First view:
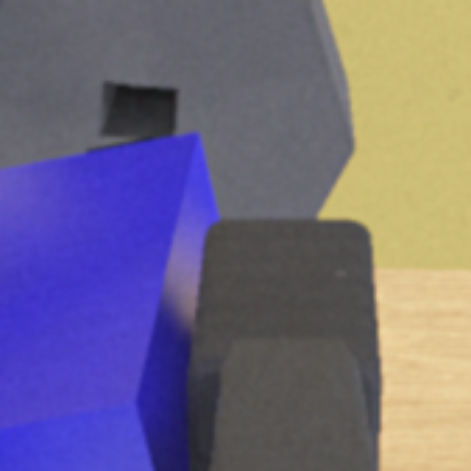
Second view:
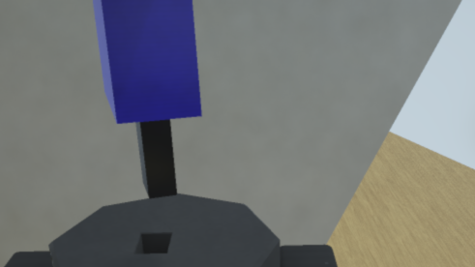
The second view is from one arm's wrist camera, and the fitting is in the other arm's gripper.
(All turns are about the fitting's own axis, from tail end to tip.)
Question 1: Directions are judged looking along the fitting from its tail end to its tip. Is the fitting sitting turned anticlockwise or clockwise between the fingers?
anticlockwise
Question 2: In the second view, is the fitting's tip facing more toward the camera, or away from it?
away
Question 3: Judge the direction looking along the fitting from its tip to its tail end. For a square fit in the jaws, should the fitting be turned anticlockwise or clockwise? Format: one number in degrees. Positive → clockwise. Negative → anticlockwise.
-12
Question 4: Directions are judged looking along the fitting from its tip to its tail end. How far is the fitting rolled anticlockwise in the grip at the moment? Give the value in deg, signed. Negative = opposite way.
-12
